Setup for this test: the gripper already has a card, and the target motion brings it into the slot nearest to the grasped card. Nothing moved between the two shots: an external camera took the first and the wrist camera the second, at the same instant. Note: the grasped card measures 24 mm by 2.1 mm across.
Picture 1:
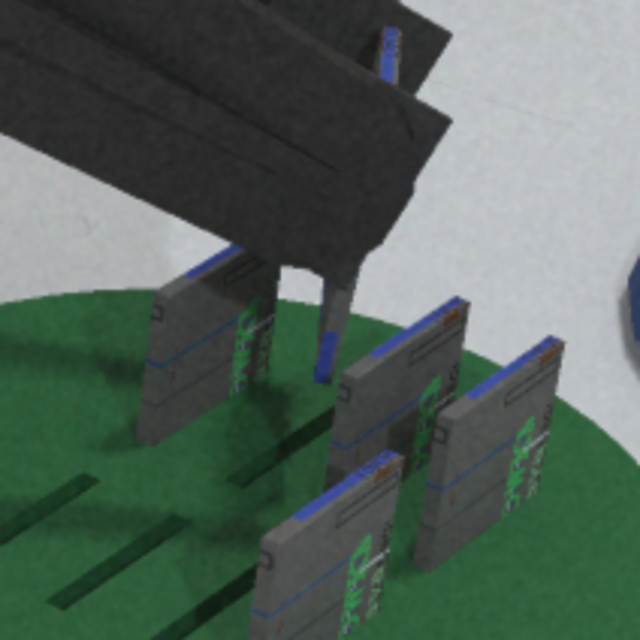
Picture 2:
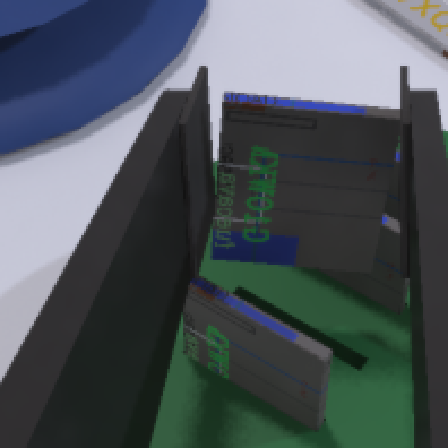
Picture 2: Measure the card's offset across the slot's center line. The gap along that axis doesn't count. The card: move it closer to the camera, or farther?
Closer

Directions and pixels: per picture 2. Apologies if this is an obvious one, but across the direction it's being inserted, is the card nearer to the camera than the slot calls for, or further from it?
further

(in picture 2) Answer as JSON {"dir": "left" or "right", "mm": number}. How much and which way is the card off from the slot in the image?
{"dir": "left", "mm": 2}

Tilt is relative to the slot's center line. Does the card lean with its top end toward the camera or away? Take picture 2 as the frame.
away

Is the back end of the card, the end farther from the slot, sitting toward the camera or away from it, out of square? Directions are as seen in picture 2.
Away from it

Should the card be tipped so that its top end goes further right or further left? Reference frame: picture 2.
left

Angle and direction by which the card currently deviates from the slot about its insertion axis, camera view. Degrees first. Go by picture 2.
30.3° counterclockwise

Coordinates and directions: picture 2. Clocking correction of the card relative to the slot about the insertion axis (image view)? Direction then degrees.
CW 30.3 deg
